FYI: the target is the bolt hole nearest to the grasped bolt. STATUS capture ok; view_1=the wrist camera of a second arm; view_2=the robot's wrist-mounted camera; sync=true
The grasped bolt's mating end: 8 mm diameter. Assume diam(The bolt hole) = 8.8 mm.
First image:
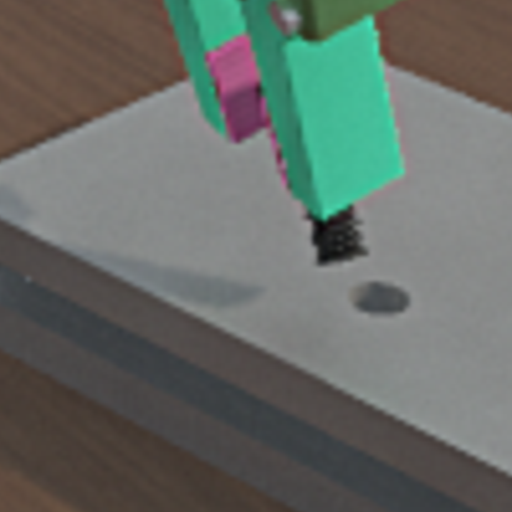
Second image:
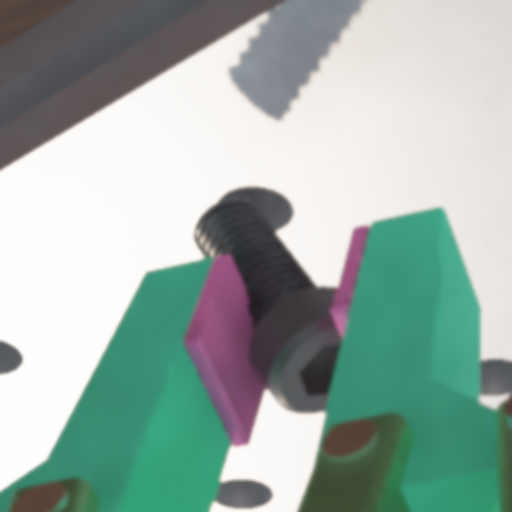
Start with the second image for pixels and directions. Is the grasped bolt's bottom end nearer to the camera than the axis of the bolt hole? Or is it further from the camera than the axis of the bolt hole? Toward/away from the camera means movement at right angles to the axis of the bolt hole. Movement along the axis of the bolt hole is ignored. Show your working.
The second image: tip at (226,225), bolt hole at (254,210)
The first image: tip at (341,260), bolt hole at (379,298)
Let g be the gap along the axis, d the offset away from the second image's camera, and s the offset to the right in the second image
s ≈ -3.0 mm
In the second image it looks 1.9 mm out along the axis: 0.77 g + 0.64 d + 0.01 s = 1.9
In the first image it looks -5.6 mm across the axis (right is positive): 0.99 d - 0.17 s = -5.6
Solving: g = 7.6 mm, d = -6.2 mm
Answer: nearer
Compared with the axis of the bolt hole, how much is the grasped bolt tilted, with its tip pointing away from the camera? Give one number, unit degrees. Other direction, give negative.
16
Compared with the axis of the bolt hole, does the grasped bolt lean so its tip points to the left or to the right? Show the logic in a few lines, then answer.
Tip at (226,225)
20 mm back along its center line: (305,334)
If it were straight, that would be at (213,379)
The difference has a component of 88.0 px to the right
At about 10.17 px/mm, that's 88.0 / 10.17 = 8.7 mm
Its tail end leans asin(8.7 / 20) = 26° that way, so its tip points to the left
Answer: left
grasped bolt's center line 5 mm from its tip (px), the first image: (333,223)
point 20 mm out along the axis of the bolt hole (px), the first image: (393,168)
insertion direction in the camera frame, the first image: [-0.01, 0.88, 0.48]
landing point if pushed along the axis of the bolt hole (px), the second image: (230,173)
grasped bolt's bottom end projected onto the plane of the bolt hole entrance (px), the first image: (336,308)
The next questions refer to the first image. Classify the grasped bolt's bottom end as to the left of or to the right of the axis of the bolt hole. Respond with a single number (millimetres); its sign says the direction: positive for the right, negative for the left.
-5.6
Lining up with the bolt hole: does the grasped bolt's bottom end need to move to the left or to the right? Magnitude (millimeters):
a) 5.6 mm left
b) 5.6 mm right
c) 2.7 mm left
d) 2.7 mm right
b
